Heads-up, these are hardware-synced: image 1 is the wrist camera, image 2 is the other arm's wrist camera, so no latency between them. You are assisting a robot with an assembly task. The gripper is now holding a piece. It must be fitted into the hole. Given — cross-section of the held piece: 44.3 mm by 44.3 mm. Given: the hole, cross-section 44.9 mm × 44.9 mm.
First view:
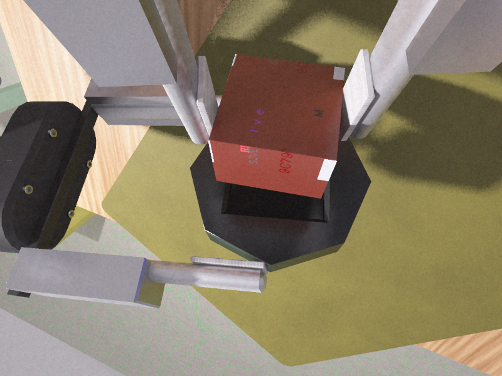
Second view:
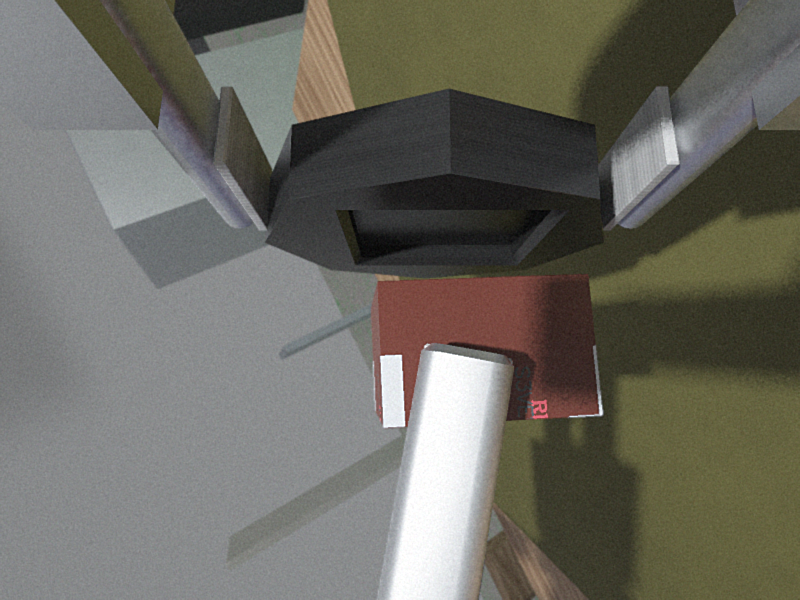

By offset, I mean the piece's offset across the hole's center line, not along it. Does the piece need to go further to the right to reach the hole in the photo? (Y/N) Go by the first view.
Y
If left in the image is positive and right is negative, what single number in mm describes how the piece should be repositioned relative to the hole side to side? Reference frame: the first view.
-1.5 mm
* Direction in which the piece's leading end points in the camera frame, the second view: [-0.05, -0.99, 0.14]
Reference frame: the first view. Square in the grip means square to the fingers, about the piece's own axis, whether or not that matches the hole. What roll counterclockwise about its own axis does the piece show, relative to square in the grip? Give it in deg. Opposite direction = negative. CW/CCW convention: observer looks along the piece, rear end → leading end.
-12.1
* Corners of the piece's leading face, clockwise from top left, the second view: (377, 280), (588, 273), (521, 302), (370, 308)
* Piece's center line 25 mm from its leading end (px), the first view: (280, 109)
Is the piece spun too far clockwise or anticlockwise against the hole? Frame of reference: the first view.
clockwise
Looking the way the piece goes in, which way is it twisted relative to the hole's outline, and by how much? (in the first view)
Clockwise, 4.9°
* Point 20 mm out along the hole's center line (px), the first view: (279, 148)
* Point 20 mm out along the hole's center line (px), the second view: (443, 320)
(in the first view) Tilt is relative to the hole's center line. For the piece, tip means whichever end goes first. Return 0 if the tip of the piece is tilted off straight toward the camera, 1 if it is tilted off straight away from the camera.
0
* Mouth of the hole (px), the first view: (278, 170)
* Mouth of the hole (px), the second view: (442, 242)
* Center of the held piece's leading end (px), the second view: (462, 293)
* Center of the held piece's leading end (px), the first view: (276, 146)
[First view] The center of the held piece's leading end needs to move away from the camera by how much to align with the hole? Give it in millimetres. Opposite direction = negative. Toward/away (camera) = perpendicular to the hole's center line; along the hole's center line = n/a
-4.7
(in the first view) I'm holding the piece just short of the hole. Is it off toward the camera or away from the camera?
It's off away from the camera.
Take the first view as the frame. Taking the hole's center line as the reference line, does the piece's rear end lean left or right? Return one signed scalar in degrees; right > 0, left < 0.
2.0
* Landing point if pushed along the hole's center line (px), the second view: (461, 241)
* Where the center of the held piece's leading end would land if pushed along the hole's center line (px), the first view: (275, 161)
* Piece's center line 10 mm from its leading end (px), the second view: (465, 333)
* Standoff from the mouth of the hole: 13.5 mm
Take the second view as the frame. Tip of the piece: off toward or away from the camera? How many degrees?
Toward, 2.2°
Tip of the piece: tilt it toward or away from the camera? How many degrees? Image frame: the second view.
Away, 2.2°
